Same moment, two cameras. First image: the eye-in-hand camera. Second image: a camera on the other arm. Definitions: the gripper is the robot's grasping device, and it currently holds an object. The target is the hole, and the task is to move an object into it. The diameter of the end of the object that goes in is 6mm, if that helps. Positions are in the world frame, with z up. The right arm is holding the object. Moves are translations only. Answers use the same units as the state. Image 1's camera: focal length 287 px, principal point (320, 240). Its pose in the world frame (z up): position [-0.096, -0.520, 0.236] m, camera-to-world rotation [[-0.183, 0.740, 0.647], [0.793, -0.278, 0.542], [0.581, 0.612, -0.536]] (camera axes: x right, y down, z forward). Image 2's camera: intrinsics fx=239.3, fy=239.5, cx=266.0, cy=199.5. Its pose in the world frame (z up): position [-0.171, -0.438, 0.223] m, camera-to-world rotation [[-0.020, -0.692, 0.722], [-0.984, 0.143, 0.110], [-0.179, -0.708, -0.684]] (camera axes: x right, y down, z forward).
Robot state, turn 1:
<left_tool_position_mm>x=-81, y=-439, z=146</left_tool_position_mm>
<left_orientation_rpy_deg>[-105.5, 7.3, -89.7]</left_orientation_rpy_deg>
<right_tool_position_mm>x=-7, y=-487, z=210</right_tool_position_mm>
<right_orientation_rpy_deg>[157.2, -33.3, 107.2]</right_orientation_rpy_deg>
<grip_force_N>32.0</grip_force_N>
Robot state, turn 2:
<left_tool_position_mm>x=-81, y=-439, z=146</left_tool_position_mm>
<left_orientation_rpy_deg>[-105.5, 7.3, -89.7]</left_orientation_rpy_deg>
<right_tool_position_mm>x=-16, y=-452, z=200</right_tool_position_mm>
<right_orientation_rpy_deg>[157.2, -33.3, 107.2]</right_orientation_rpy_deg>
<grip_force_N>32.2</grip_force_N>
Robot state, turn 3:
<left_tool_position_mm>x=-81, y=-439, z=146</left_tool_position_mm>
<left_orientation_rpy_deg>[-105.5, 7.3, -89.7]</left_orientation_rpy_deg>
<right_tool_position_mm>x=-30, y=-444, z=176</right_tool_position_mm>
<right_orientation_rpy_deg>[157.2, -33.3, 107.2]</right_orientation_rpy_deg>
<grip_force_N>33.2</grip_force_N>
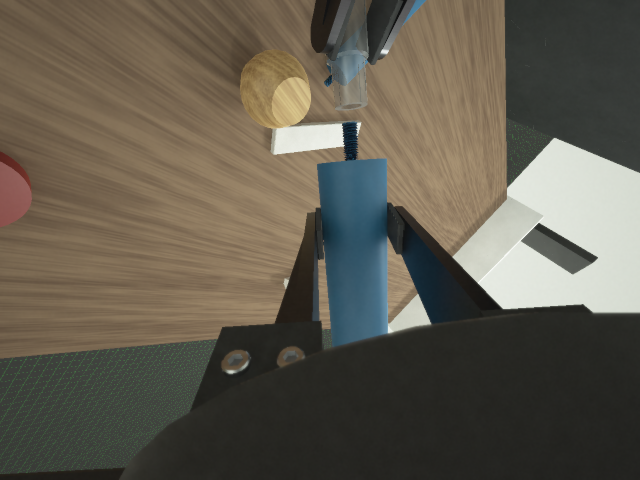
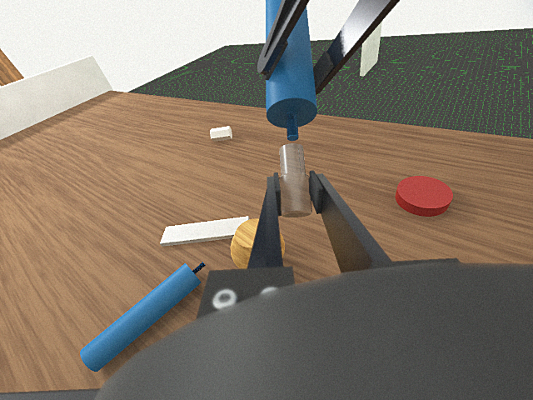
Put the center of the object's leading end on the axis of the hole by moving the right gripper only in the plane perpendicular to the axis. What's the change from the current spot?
x=0, y=1, z=0

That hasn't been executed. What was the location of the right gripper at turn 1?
x=-7, y=-487, z=210

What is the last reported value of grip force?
33.2 N

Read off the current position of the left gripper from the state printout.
x=-81, y=-439, z=146

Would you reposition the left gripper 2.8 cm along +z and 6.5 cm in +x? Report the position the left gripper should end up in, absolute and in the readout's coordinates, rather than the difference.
x=-16, y=-439, z=174
